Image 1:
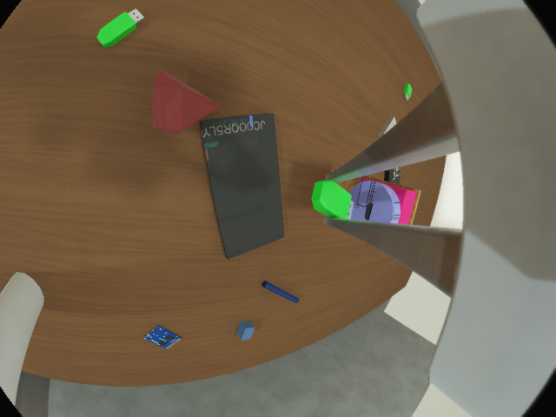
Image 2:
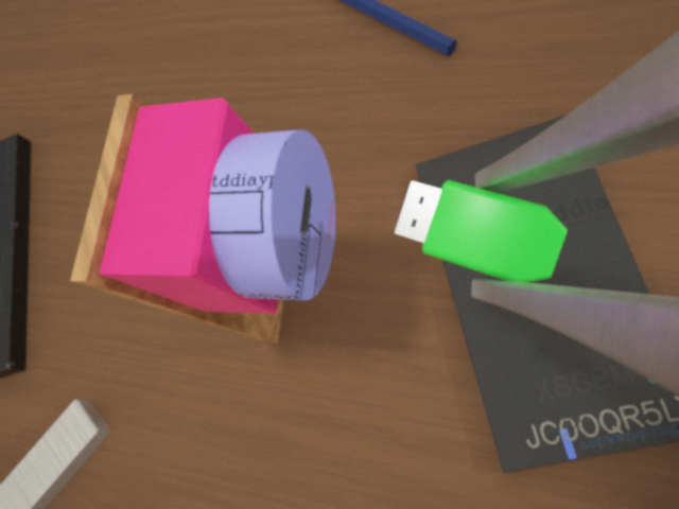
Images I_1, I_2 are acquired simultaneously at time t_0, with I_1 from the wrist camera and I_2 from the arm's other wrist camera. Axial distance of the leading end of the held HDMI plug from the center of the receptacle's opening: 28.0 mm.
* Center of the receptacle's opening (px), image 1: (368, 211)
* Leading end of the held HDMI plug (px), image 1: (349, 211)
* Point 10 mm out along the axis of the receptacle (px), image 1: (362, 211)
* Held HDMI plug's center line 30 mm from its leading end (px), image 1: (326, 196)
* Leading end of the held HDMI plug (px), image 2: (404, 208)
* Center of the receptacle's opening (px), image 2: (306, 211)
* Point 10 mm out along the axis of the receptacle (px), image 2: (340, 210)
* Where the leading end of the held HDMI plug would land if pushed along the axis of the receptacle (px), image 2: (306, 210)
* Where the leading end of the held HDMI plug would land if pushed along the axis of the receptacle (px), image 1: (368, 211)

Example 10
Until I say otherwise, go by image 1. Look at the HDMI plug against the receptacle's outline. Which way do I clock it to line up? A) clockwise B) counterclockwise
A

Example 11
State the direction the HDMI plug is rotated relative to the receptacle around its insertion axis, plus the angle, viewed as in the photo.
counterclockwise, 16°

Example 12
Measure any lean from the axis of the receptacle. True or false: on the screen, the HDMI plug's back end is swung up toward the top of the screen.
True

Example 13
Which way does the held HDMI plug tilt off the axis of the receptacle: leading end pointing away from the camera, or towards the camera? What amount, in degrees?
Away, 6 deg

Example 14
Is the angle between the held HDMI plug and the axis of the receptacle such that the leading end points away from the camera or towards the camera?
Away

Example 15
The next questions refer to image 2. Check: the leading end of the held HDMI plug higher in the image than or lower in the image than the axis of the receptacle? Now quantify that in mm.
Higher, 0.2 mm

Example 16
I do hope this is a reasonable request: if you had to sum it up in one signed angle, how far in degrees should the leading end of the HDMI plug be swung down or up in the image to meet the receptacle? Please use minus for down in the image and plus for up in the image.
-17°

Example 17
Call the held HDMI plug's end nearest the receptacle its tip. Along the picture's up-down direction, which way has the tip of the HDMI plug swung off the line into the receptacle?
Upward
